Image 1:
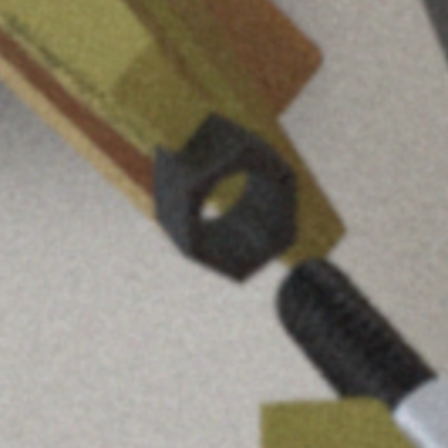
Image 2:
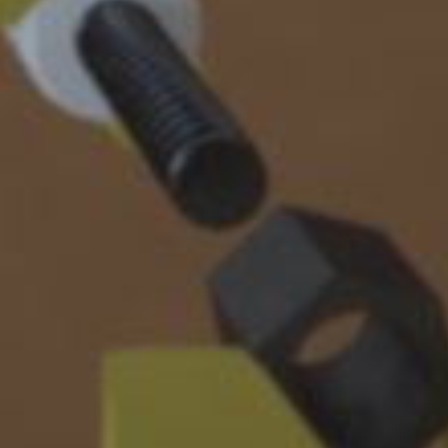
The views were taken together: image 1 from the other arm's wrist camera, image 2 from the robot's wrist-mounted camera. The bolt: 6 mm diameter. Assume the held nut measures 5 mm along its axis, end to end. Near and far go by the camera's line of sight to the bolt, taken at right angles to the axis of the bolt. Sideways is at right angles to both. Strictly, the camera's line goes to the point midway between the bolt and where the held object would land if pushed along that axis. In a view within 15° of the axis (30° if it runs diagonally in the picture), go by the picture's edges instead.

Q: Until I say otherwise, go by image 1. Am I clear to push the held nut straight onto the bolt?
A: Yes. It's lined up and straight, so guide it straight on.
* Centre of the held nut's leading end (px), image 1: (242, 217)
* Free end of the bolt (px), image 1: (310, 296)
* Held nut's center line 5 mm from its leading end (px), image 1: (208, 176)
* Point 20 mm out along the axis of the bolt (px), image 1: (166, 129)
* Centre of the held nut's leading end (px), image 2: (303, 298)
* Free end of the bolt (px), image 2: (221, 184)
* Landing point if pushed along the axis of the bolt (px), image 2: (221, 184)
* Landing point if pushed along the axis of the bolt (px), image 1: (310, 296)

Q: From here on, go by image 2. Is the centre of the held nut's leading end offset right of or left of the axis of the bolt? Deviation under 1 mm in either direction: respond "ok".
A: ok
